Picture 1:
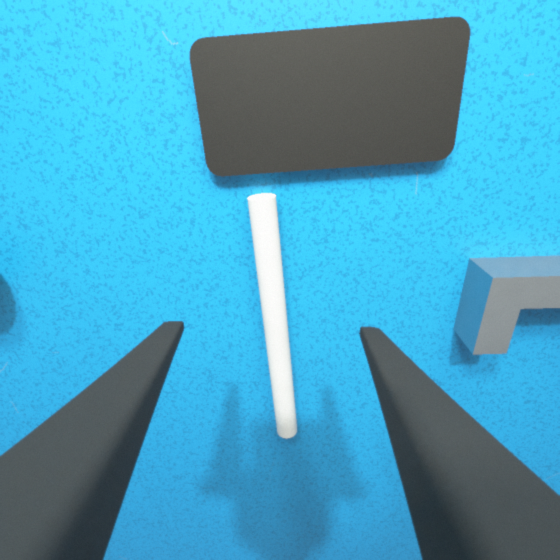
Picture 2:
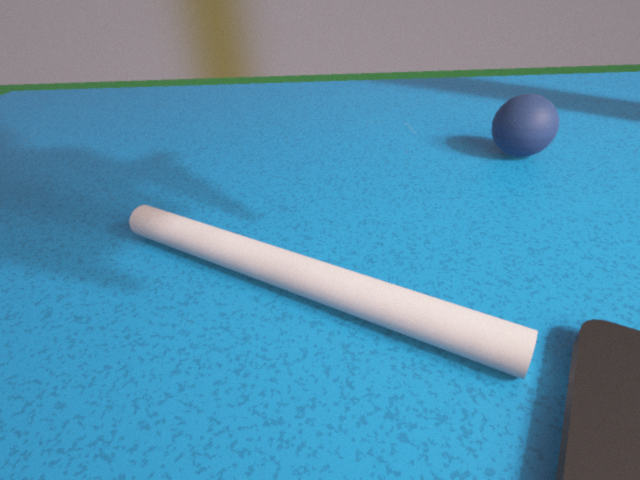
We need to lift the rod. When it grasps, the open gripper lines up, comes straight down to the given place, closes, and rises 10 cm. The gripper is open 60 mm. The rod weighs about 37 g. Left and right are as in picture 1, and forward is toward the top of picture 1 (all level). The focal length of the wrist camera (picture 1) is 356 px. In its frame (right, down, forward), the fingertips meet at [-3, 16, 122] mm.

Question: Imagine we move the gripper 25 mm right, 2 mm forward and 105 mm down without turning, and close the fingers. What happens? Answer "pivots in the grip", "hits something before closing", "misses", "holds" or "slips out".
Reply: hits something before closing

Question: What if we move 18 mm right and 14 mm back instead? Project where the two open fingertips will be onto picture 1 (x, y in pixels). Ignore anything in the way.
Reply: [238, 358] and [405, 363]

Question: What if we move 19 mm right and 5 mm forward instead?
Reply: [238, 312] and [417, 317]

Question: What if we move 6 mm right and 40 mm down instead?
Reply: [219, 274] and [354, 278]

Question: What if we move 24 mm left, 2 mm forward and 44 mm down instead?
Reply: [154, 266] and [288, 271]

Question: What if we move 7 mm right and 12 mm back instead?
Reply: [206, 353] and [374, 358]

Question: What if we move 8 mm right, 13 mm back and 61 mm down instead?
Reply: [230, 279] and [347, 283]

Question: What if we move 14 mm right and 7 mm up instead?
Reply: [221, 337] and [405, 342]

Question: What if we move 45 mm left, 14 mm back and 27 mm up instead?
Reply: [11, 418] and [219, 423]
